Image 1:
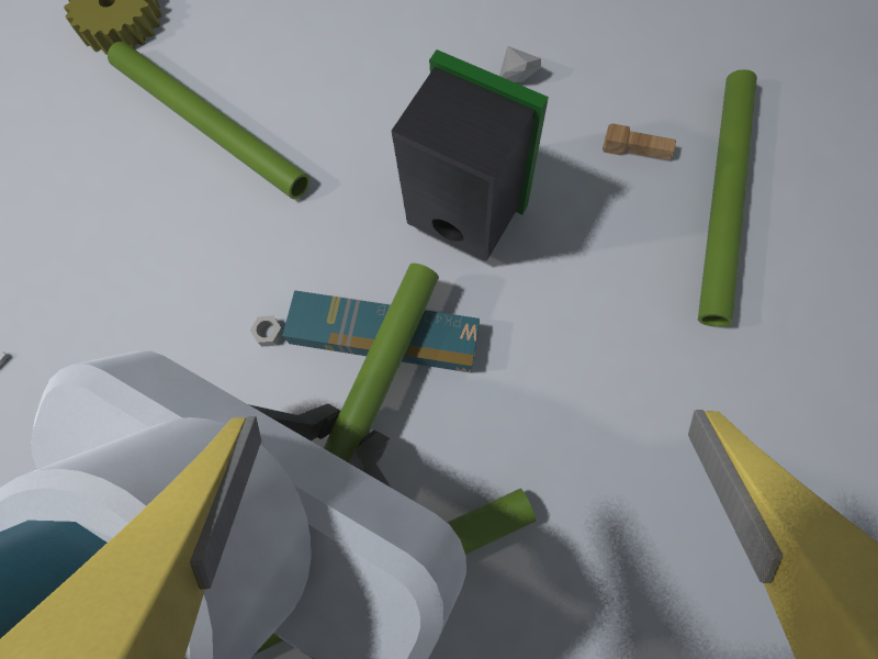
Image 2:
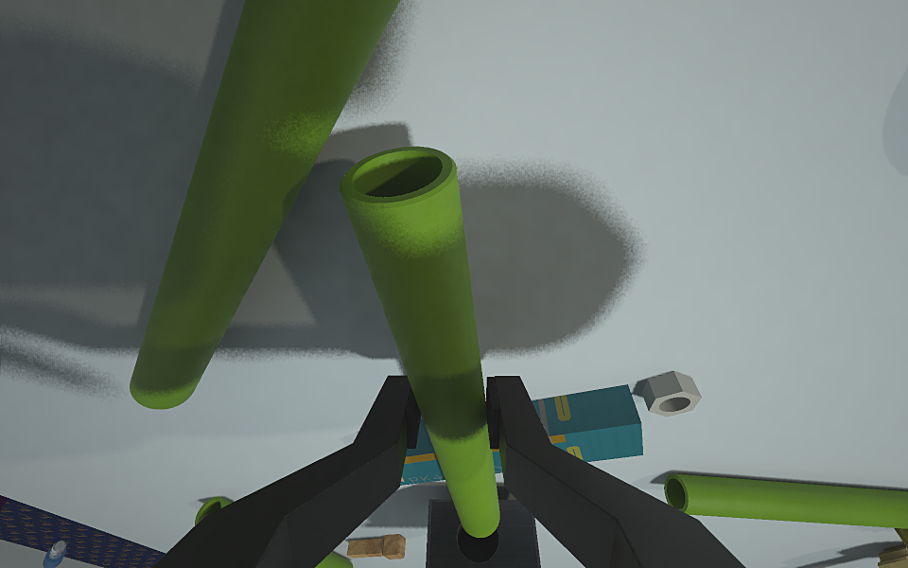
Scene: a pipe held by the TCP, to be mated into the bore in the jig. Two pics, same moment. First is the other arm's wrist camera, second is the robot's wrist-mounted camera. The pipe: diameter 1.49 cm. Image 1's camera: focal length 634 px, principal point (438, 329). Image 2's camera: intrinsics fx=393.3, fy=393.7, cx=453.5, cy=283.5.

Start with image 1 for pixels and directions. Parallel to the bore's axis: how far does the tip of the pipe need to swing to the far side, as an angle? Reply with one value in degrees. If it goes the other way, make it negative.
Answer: -2
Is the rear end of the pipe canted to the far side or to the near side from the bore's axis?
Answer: near side
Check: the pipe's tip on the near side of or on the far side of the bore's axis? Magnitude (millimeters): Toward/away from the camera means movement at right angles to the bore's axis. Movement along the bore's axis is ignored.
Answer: far side, 2 mm
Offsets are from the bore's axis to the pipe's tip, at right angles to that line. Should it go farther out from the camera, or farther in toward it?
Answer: Farther in toward the camera, 2 mm.
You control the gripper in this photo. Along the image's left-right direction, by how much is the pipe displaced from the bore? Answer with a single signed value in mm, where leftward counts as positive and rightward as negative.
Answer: -1 mm
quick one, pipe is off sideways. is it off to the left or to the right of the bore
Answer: to the right
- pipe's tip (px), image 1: (424, 271)
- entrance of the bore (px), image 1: (447, 230)
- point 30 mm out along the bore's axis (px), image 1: (415, 283)
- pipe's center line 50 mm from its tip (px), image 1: (379, 369)
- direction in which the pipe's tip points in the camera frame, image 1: [0.39, -0.88, 0.29]
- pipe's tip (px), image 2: (479, 514)
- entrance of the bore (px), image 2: (478, 537)
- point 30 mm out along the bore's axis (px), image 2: (481, 514)
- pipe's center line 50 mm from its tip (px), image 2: (466, 459)
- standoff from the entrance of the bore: 22 mm
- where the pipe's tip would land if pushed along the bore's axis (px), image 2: (477, 531)
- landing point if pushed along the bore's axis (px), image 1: (447, 233)
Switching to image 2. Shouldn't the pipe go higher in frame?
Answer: No
